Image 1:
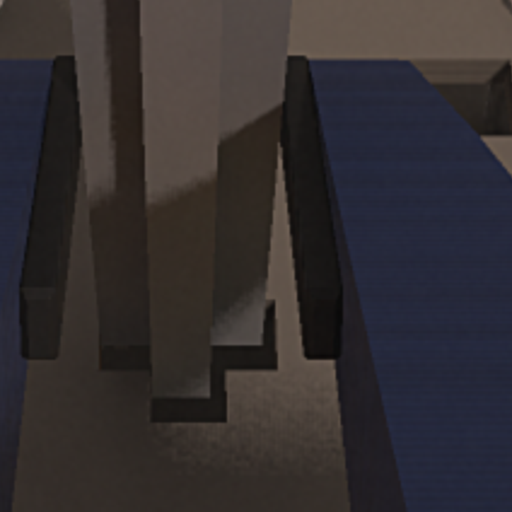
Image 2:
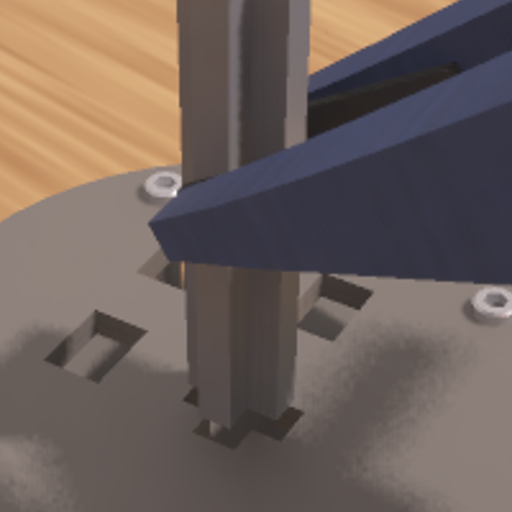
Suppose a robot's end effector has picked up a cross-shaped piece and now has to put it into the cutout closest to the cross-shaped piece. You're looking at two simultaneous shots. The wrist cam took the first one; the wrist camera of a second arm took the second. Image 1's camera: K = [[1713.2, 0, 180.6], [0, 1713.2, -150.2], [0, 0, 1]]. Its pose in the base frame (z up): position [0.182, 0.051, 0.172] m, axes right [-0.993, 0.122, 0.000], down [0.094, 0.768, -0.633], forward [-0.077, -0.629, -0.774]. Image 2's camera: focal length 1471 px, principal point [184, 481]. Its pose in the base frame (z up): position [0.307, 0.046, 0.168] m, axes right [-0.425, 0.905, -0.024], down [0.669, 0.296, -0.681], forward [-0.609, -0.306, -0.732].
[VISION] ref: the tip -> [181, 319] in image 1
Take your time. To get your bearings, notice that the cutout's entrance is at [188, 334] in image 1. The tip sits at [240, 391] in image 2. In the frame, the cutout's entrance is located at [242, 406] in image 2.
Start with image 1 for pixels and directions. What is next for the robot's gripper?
It's lined up and straight, so push it straight in.
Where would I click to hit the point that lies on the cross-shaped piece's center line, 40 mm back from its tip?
[181, 73]
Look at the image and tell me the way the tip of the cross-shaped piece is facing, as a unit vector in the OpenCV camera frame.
[0.00, 0.63, 0.77]
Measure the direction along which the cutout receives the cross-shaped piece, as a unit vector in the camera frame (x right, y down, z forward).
[0.00, 0.63, 0.77]
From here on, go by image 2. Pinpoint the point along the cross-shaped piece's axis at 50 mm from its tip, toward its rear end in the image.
[242, 60]
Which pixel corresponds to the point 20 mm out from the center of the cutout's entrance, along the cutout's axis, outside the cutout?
[243, 292]
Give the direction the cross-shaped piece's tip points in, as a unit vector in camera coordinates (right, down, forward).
[0.02, 0.68, 0.73]
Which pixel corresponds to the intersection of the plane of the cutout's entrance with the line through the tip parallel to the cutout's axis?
[240, 408]
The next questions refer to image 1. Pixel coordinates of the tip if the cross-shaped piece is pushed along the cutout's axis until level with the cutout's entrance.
[181, 335]
